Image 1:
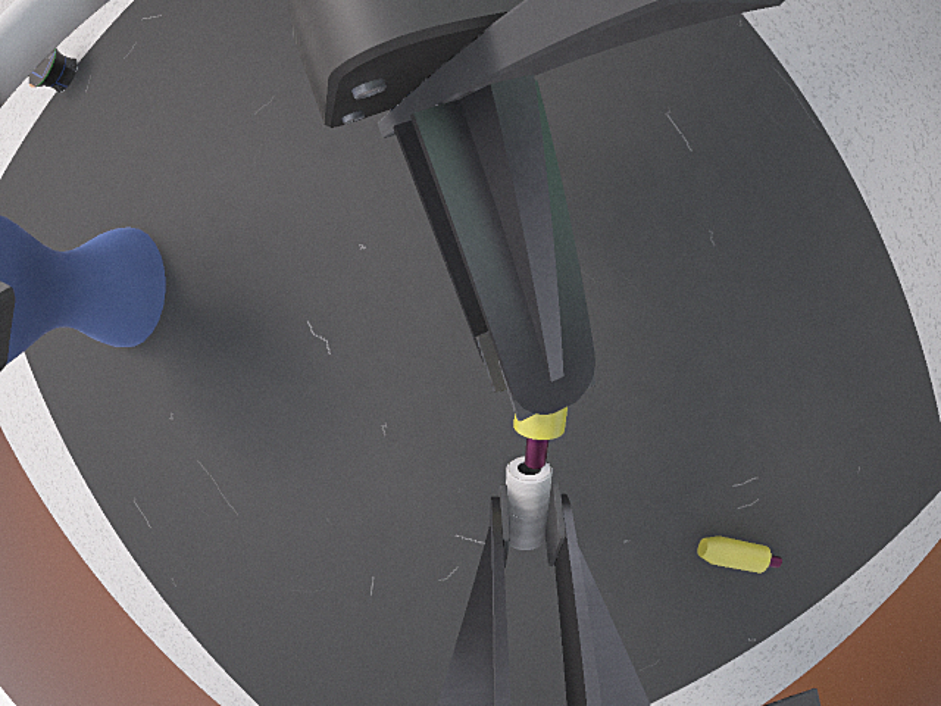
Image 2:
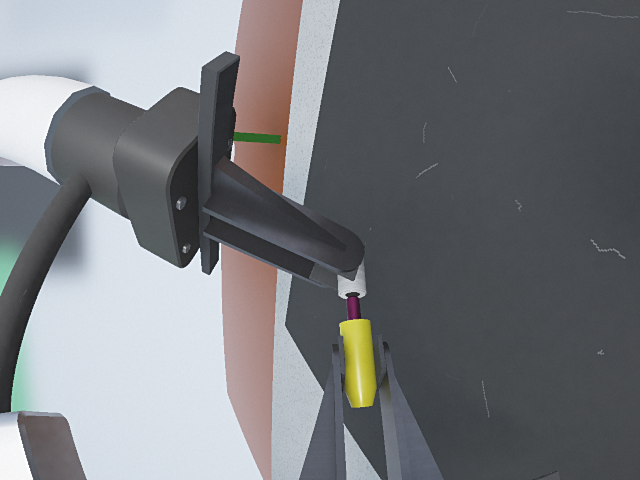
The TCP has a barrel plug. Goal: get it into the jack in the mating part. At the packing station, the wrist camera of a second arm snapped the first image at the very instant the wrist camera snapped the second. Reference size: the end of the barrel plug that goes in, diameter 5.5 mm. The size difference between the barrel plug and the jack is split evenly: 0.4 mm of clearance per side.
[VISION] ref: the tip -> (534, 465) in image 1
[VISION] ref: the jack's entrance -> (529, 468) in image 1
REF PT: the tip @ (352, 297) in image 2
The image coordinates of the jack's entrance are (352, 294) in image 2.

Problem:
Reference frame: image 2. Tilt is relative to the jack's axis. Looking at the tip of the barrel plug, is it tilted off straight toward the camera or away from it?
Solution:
Toward
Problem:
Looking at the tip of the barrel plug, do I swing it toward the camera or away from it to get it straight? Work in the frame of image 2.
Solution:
Away
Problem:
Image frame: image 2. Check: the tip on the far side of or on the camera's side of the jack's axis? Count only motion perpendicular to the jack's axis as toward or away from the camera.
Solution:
Far side
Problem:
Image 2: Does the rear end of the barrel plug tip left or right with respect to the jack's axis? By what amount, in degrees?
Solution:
2° right
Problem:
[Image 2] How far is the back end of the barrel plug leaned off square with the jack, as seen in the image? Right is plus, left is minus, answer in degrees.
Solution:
2°
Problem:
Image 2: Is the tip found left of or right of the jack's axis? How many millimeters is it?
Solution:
0.2 mm left
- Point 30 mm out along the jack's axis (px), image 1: (535, 358)
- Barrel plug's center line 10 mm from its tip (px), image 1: (538, 430)
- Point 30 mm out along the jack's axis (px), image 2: (357, 367)
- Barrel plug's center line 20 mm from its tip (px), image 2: (356, 344)
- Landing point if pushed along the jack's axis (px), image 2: (352, 295)
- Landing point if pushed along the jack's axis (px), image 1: (534, 467)
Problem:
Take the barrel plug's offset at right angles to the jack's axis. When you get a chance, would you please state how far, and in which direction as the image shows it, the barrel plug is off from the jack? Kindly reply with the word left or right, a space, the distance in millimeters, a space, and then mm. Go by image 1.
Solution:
right 1.3 mm
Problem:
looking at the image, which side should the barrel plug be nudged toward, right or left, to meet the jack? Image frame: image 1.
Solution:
left
